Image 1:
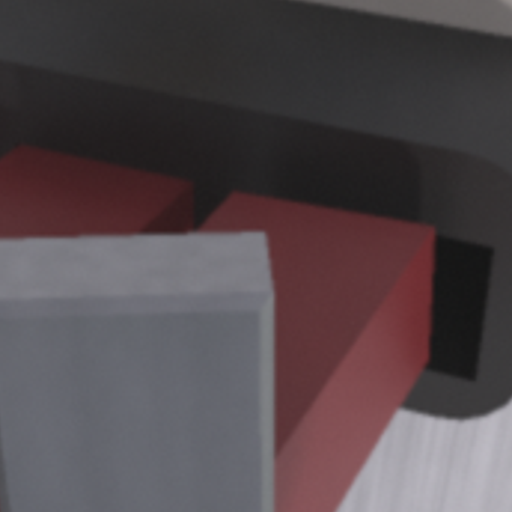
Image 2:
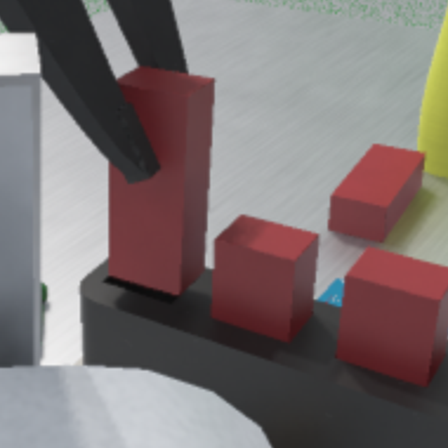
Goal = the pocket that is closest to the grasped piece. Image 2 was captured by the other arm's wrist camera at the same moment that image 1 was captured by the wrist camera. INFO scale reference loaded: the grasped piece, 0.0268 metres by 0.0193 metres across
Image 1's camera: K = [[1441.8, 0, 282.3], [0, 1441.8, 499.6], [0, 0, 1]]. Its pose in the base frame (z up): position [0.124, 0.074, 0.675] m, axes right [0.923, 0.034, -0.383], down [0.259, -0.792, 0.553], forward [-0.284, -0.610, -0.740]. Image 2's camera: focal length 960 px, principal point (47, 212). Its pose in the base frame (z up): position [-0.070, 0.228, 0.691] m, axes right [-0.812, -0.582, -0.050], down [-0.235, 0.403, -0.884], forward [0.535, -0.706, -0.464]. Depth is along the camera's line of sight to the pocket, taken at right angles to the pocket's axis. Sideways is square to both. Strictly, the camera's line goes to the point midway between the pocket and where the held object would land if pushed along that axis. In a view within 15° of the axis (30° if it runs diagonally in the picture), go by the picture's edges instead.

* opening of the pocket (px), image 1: (384, 293)
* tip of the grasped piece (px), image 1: (332, 275)
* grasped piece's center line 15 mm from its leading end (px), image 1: (288, 334)
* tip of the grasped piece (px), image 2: (156, 273)
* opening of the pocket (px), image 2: (150, 279)
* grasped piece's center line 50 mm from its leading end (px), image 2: (160, 136)
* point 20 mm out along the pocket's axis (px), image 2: (150, 229)
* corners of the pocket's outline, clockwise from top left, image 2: (101, 281), (131, 256), (199, 277), (170, 304)
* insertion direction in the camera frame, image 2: [0.05, 0.88, 0.46]
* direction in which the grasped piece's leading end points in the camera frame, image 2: [0.02, 0.90, 0.43]
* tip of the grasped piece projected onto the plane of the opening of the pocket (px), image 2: (156, 289)
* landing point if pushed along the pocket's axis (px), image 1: (350, 253)
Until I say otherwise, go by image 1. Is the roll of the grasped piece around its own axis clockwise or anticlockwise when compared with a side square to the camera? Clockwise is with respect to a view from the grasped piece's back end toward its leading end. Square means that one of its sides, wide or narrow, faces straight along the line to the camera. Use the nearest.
anticlockwise
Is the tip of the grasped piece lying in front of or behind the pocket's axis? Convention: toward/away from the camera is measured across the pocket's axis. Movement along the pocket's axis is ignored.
in front
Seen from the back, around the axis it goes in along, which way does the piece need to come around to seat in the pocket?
Clockwise
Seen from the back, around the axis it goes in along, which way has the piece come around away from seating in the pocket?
Counterclockwise
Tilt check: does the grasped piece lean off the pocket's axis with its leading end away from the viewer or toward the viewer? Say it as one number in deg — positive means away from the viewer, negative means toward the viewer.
-2
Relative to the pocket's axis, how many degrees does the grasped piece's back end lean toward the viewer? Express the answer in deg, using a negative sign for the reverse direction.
-2
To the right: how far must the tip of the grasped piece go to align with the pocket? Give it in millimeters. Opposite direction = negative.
6.9
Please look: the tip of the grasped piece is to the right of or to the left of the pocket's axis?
left
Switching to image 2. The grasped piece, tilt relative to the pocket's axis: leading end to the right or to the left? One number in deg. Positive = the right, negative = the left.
-1
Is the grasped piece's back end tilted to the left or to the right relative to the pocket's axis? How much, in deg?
right, 1 deg
